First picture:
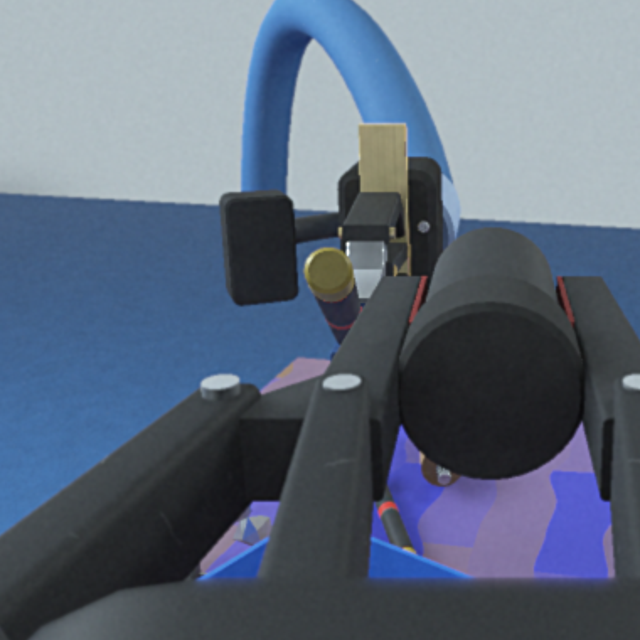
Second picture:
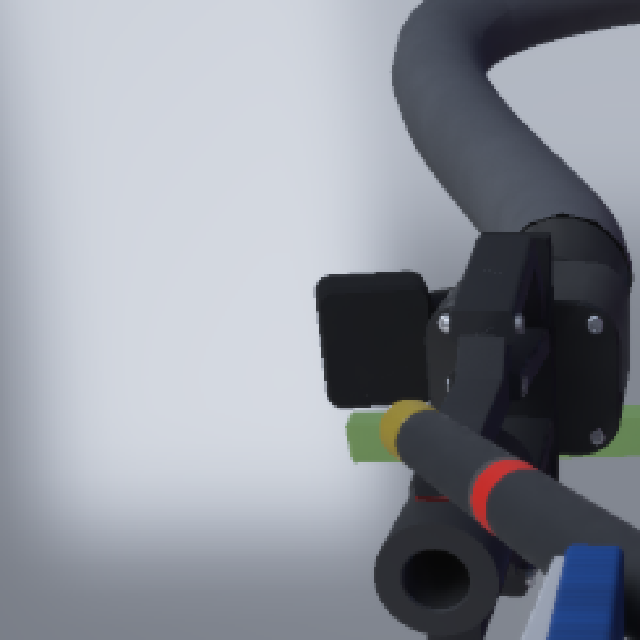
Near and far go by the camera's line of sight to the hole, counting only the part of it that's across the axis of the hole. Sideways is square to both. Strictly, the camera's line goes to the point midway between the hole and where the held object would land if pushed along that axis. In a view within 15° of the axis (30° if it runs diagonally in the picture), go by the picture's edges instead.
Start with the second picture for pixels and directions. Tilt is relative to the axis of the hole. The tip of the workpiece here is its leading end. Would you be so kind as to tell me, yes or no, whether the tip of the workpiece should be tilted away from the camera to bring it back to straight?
No
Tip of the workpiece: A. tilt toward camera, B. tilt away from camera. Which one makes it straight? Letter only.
A
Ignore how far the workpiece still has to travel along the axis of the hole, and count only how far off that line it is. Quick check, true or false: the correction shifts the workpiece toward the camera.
False
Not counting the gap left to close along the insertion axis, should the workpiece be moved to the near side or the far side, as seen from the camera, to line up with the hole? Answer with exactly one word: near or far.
far
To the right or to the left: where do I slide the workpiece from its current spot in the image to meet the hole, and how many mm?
To the right, 17.0 mm
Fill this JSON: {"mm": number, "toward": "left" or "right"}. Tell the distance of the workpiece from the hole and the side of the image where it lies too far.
{"mm": 17.0, "toward": "left"}
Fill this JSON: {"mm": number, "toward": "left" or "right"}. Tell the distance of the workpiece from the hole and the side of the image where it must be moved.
{"mm": 17.0, "toward": "right"}
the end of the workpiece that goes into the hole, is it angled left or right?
left
